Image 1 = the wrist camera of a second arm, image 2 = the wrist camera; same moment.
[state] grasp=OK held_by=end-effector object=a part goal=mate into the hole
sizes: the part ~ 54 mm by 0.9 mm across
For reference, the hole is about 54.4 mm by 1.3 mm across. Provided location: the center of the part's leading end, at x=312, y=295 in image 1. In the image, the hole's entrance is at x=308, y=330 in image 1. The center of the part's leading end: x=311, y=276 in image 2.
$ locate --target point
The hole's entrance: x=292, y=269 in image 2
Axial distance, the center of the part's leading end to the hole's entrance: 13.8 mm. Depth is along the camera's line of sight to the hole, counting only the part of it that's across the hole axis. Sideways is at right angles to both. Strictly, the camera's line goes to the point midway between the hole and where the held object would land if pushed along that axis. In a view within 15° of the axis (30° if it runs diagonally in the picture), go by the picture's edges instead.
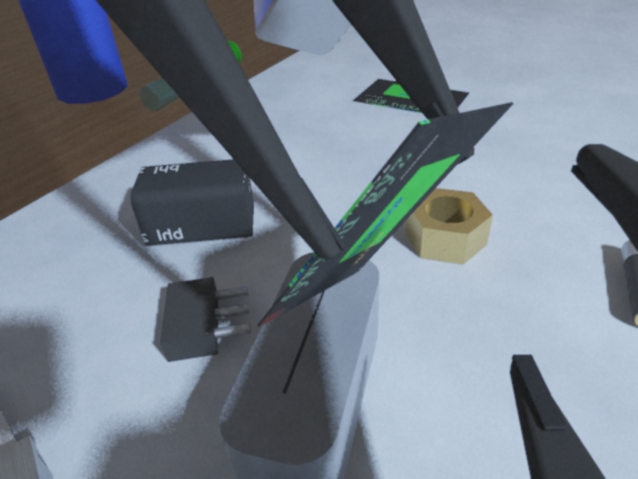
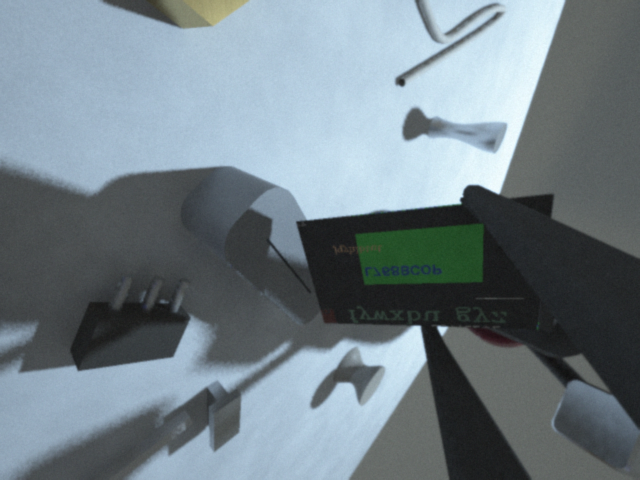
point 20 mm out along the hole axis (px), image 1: x=304, y=291
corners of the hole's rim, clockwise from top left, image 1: x=325, y=281, x=328, y=282, x=286, y=391, x=282, y=390
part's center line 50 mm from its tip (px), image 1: x=392, y=204
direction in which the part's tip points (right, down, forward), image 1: [-0.48, 0.61, 0.63]
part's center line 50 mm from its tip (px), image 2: x=431, y=272
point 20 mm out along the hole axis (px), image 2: x=322, y=289
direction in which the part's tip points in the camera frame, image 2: [-0.93, 0.07, 0.35]
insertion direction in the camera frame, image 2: [-0.72, -0.39, 0.57]
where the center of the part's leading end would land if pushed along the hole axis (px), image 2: x=290, y=263
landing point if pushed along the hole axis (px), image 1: x=315, y=322
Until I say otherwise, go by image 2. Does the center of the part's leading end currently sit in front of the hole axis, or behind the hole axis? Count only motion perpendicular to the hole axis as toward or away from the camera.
in front
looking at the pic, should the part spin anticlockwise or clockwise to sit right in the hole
anticlockwise
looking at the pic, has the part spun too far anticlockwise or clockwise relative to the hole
clockwise
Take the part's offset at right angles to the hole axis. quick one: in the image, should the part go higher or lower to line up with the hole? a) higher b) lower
b
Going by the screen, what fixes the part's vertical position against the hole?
Bring it lower
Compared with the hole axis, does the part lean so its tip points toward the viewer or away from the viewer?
toward
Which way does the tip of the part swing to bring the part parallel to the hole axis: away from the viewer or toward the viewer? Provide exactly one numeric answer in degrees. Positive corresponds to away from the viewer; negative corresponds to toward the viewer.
6
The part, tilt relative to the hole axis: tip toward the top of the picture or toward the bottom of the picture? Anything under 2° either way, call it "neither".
down
